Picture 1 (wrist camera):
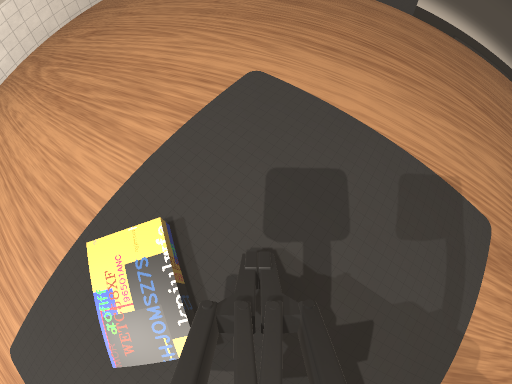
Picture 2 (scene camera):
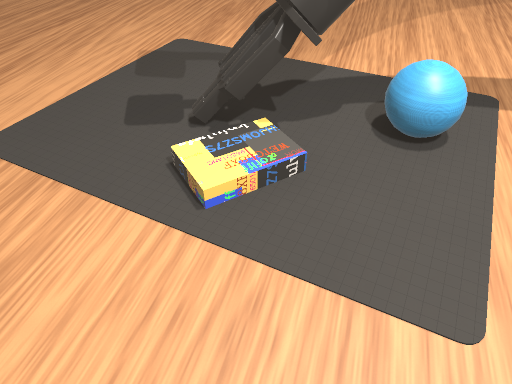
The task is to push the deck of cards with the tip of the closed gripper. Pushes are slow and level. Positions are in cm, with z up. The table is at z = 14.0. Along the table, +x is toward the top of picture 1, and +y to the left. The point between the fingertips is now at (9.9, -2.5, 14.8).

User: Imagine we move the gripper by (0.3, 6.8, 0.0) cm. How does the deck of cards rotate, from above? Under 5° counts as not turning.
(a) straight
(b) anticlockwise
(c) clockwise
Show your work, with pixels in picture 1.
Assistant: The push goes from (258, 262) to (150, 252).
In picture 1, it goes mostly left.
The center of mass is at (138, 295).
The push's line passes above the center of mass.
Pushing left, above the center of mass, turns it counterclockwise.
Answer: b
